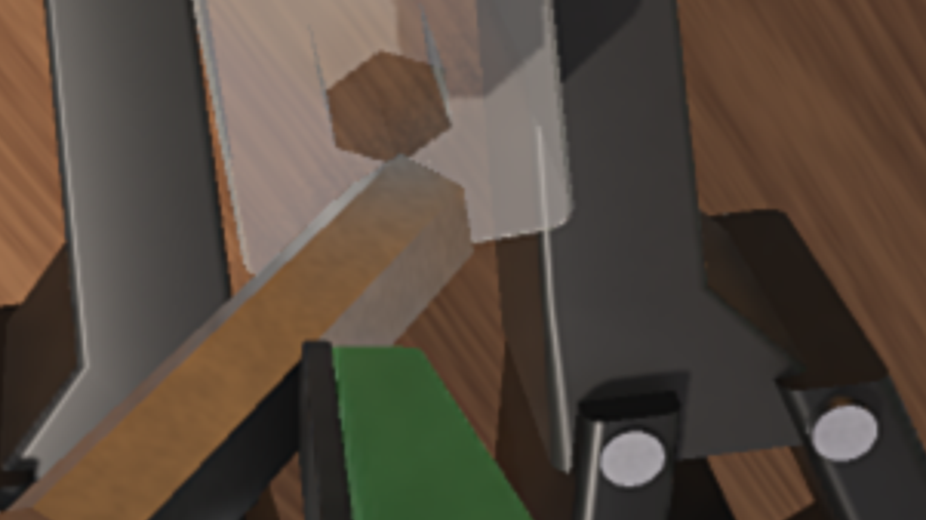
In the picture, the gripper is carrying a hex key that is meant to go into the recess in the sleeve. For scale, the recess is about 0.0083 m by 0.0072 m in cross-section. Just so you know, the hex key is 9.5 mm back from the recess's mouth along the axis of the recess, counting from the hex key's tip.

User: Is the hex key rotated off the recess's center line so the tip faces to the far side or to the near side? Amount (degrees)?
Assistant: 16° to the far side

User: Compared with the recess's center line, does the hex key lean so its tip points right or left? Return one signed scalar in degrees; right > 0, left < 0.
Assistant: +27

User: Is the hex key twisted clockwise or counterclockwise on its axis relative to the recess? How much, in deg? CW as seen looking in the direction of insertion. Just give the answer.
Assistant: 3° counterclockwise

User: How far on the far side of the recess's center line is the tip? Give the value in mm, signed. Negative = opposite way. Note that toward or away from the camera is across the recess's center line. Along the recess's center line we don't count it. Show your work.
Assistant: Tip at (414, 215), recess at (389, 108)
Gap along the axis ≈ 9.5 mm
Pushed straight in, it lands at (390, 132)
Its miss has a component of 22.6 px to the far side
Scale that way ≈ 14.04 px/mm
Offset = 22.6 / 14.04 = 1.6 mm
Answer: +1.6
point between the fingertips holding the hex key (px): (129, 380)
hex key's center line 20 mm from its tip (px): (265, 369)
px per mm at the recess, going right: 16.6
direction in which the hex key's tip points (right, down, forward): [0.50, -0.33, 0.80]
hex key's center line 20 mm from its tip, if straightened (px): (477, 434)
